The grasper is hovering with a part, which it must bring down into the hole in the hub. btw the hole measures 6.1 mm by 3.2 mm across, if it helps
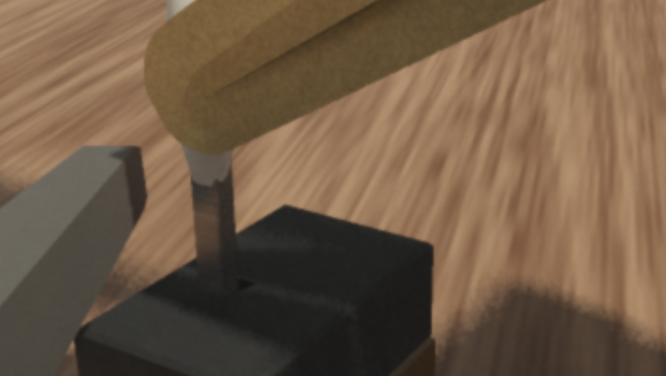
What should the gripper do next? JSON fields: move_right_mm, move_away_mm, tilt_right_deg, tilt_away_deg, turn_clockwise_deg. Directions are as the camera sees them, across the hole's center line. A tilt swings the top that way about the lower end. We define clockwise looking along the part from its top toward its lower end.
{"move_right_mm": 1.8, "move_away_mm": 6.4, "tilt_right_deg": -1, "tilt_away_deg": -1, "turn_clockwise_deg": 0}

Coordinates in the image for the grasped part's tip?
[216, 288]

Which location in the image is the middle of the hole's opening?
[230, 282]

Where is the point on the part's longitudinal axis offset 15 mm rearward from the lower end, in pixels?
[209, 178]

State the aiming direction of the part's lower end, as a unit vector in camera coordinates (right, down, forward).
[-0.04, 0.92, 0.40]

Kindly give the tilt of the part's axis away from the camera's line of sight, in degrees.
62 deg

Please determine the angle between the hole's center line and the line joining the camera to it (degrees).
61 deg

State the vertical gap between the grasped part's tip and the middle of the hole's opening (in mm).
2.9 mm

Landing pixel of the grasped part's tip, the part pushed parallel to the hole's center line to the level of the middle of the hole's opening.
[217, 307]
